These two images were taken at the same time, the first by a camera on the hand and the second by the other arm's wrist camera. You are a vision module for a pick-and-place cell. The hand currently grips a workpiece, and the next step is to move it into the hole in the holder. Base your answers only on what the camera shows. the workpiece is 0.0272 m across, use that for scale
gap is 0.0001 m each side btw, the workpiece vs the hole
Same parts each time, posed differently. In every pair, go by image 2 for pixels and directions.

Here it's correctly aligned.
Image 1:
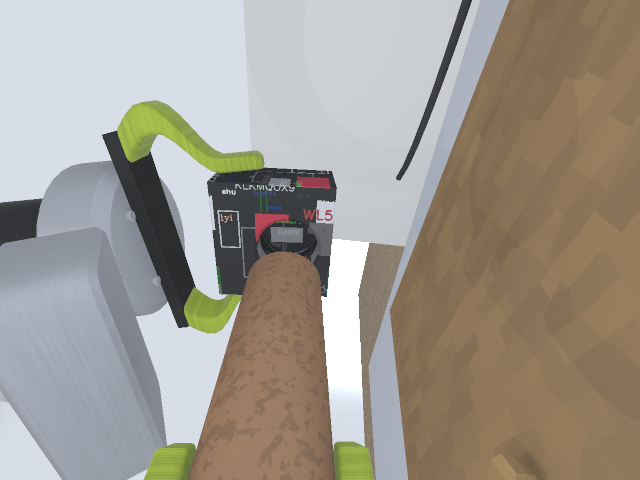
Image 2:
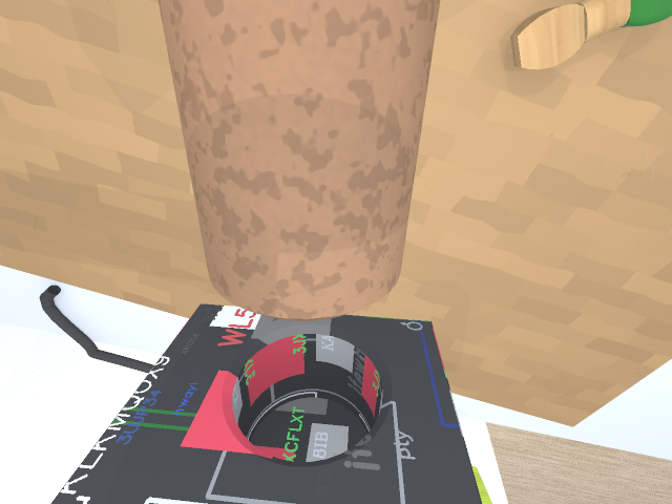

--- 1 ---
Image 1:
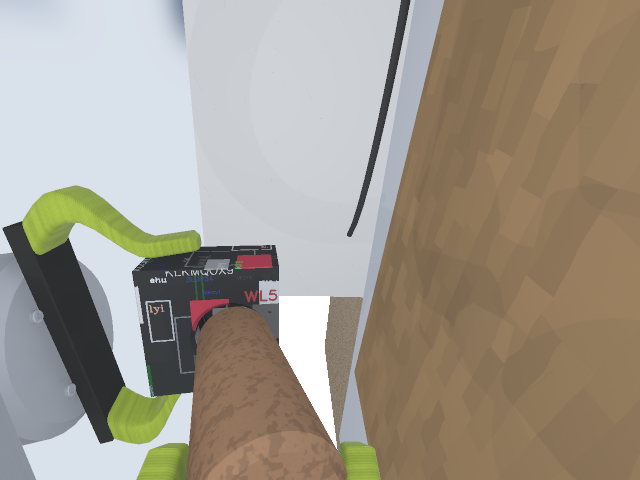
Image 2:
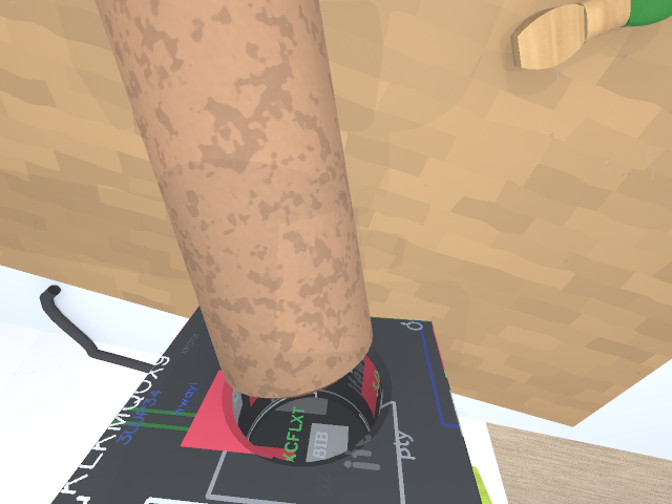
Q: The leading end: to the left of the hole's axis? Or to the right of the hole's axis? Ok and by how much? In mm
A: Left, 1.3 mm
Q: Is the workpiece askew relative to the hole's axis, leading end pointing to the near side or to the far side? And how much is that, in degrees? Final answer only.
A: Near side, 11°
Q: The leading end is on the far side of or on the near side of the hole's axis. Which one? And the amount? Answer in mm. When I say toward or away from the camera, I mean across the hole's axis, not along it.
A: Far side, 2.5 mm
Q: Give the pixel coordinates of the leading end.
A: x=300, y=351
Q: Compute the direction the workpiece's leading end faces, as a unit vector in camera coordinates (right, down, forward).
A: [0.17, 0.94, 0.30]

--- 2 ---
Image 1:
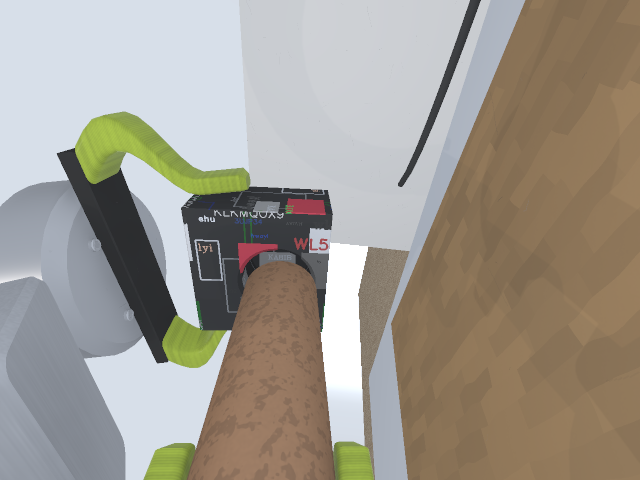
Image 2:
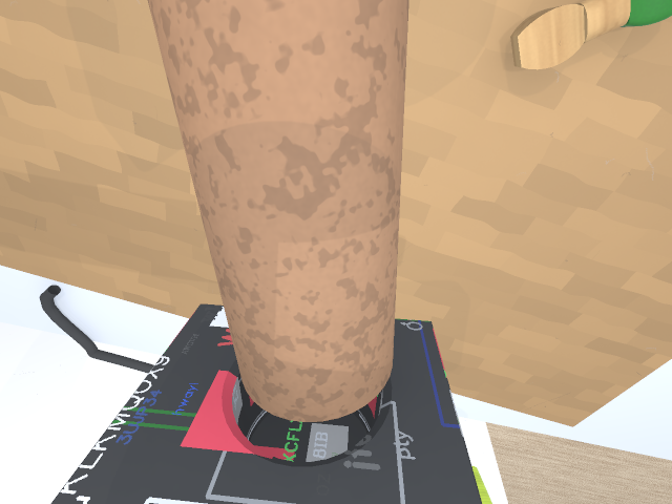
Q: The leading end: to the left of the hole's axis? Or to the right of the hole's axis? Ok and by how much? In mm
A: Right, 1.8 mm
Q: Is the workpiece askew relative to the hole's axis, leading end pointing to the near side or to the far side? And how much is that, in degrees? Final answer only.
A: Near side, 2°
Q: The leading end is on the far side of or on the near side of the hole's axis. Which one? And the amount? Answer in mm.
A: Far side, 1.6 mm
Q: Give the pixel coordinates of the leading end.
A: x=318, y=361
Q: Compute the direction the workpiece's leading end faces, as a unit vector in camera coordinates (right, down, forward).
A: [0.05, 0.89, 0.45]

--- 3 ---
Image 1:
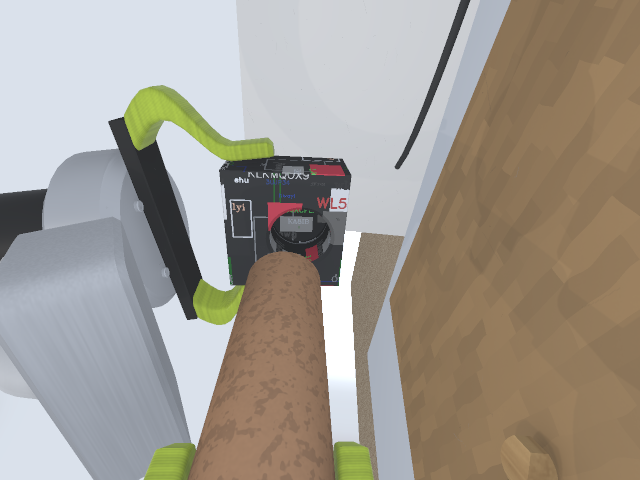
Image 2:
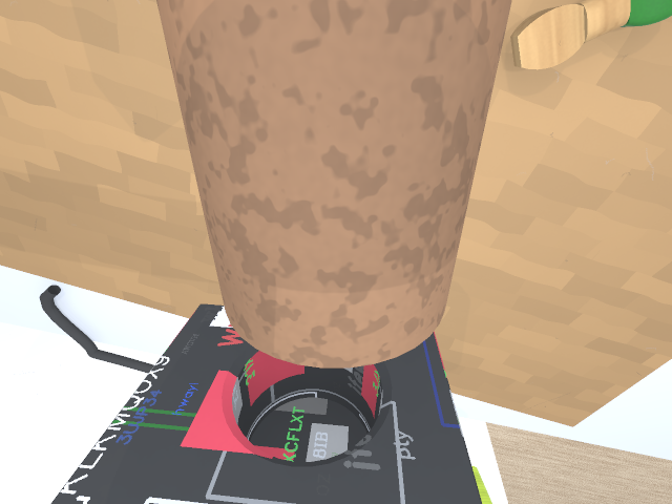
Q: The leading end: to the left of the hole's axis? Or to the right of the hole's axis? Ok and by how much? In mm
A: Right, 3.9 mm
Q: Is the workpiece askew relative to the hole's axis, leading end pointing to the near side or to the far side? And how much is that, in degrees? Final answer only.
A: Far side, 2°
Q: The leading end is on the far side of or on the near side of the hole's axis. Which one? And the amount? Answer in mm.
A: Near side, 6.8 mm
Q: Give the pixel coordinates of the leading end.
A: x=335, y=294
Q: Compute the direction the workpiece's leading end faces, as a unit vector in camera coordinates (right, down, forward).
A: [0.00, 0.87, 0.49]
